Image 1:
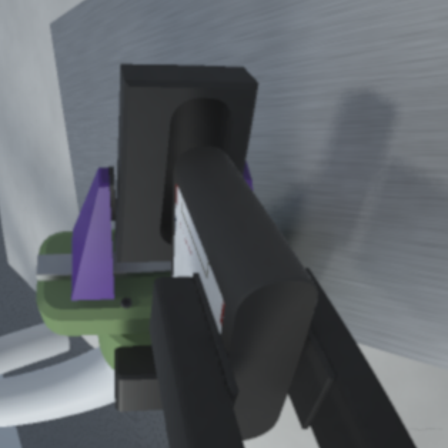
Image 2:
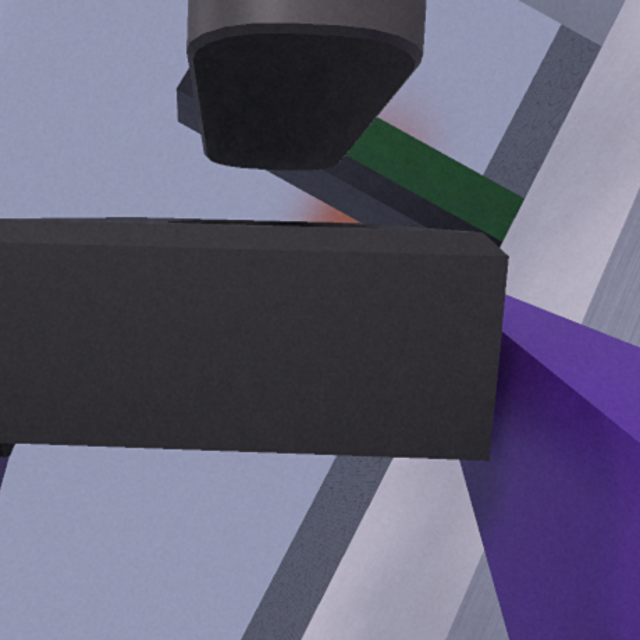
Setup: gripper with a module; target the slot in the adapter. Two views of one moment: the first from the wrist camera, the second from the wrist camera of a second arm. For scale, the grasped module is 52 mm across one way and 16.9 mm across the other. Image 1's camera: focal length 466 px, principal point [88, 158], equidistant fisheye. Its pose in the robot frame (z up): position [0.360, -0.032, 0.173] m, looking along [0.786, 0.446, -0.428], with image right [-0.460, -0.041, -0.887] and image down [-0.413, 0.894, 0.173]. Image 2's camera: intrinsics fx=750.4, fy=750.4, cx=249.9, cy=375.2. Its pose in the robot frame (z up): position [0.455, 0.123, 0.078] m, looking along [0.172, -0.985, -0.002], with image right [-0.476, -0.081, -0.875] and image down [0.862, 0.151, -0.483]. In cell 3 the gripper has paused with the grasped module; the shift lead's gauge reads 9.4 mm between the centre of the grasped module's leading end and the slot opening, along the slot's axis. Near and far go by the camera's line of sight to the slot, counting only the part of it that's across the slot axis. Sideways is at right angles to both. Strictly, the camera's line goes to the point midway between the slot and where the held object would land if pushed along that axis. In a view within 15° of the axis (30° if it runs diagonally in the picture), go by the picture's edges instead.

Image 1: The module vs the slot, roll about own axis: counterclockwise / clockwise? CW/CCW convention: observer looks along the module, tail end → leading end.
Counterclockwise
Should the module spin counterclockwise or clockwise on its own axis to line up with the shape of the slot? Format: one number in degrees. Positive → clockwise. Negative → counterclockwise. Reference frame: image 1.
4
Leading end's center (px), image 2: [284, 125]
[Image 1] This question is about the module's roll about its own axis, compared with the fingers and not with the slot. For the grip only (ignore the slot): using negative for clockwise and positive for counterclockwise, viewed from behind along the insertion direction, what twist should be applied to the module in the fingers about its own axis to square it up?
-4°
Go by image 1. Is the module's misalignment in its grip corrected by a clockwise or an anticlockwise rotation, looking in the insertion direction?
Clockwise
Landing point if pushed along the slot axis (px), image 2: [280, 223]
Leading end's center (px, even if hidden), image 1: [199, 224]
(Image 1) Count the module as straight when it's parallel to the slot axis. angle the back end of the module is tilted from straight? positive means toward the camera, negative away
+6°
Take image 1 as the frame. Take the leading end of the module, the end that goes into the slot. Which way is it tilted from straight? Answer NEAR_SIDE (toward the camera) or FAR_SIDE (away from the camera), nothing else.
FAR_SIDE
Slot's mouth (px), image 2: [273, 222]
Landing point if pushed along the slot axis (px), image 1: [193, 207]
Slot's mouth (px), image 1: [194, 179]
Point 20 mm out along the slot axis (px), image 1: [209, 218]
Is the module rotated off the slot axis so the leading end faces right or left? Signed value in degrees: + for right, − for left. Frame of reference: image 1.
-3
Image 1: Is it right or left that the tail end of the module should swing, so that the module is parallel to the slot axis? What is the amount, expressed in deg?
Left, 3 degrees
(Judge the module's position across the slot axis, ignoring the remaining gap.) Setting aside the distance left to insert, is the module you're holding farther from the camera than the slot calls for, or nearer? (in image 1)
Farther
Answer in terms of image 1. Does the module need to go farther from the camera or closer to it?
Closer to the camera, by 10.1 mm.
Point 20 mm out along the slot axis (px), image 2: [279, 34]
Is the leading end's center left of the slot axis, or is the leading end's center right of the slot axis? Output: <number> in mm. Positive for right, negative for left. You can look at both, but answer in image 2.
0.8
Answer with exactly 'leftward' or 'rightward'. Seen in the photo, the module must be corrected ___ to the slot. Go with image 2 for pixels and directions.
leftward
